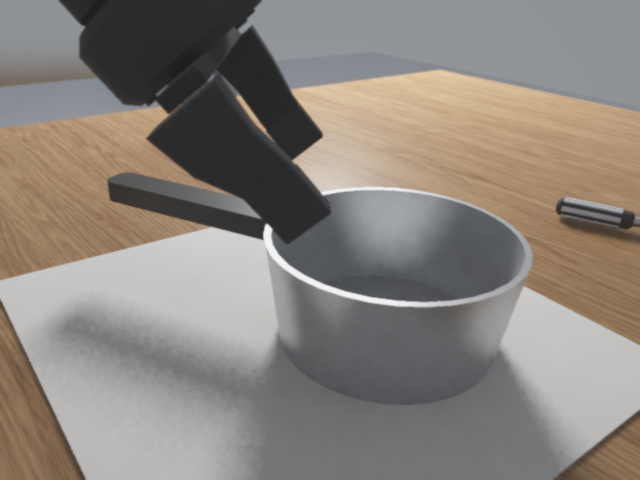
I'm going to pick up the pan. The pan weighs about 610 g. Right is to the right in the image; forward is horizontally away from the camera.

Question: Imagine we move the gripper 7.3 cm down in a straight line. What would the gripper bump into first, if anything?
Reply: The pan
